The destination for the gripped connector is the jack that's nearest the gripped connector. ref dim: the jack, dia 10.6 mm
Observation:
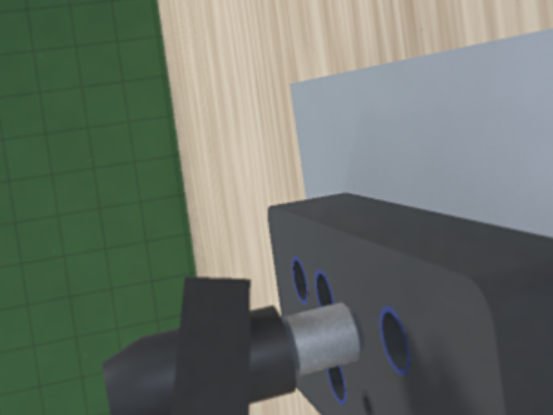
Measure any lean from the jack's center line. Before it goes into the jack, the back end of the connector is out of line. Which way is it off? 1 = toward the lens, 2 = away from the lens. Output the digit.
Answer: 2
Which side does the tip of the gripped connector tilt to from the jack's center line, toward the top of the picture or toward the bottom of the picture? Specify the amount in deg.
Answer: Up, 1.7°
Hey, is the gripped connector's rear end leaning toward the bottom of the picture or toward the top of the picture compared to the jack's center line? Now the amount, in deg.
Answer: Down, 1.7°
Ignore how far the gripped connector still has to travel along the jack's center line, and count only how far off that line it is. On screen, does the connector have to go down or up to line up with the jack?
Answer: Down
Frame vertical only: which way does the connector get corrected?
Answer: Toward the bottom
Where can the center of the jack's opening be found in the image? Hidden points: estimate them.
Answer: (394, 340)
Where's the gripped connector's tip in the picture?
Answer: (356, 329)
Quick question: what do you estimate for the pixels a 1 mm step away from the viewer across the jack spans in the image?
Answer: 2.0
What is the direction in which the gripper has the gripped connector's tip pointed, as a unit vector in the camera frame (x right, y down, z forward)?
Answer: [0.96, -0.18, 0.20]
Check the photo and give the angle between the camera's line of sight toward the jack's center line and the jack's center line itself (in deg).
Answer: 69.0°
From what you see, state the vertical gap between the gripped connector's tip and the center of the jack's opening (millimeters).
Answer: 7.5 mm
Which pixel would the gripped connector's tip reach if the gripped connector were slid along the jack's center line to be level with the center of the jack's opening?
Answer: (394, 321)
